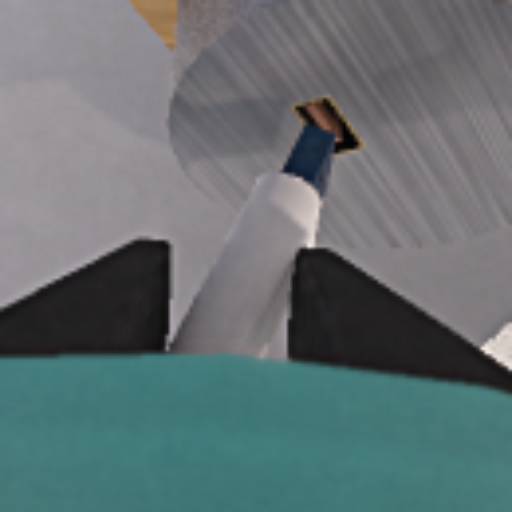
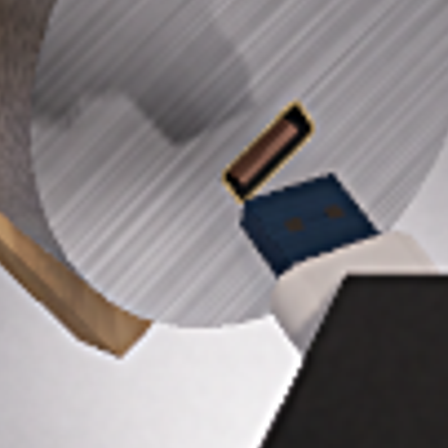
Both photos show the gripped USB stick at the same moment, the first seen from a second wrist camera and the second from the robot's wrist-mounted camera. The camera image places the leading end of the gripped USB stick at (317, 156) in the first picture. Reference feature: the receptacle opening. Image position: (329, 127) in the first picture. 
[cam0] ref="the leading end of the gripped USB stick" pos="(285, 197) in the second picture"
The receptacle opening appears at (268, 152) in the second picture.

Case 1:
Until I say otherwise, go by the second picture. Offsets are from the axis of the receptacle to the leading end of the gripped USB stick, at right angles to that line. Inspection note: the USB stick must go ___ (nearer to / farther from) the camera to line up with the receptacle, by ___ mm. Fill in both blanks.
Farther from, 1.1 mm

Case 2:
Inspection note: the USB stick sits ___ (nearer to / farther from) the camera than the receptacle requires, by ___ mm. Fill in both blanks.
Nearer to, 1.1 mm

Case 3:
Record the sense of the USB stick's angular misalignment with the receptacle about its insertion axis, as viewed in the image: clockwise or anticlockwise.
clockwise

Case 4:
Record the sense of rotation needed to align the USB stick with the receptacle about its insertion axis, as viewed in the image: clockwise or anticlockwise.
anticlockwise

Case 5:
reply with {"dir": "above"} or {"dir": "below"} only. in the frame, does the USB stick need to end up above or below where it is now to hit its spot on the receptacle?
{"dir": "above"}

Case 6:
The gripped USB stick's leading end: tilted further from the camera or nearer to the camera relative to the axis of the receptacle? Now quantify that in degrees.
nearer, 10°

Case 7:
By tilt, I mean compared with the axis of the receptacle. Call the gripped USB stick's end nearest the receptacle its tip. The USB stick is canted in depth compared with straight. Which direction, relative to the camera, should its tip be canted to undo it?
Away from the camera
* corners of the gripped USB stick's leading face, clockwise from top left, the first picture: (306, 121), (337, 132), (327, 188), (298, 178)
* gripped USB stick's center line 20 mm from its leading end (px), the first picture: (264, 262)
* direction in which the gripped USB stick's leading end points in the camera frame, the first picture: [0.44, -0.76, 0.47]
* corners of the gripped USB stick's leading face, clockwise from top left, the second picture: (243, 198), (333, 170), (326, 197), (238, 225)
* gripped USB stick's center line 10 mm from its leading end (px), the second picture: (330, 257)
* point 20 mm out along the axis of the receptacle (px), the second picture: (377, 212)
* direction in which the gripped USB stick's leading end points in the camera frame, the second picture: [-0.52, -0.78, 0.33]
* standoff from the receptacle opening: 7.6 mm
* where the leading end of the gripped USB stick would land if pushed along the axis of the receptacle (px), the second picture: (247, 175)
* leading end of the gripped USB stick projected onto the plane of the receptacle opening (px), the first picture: (317, 112)
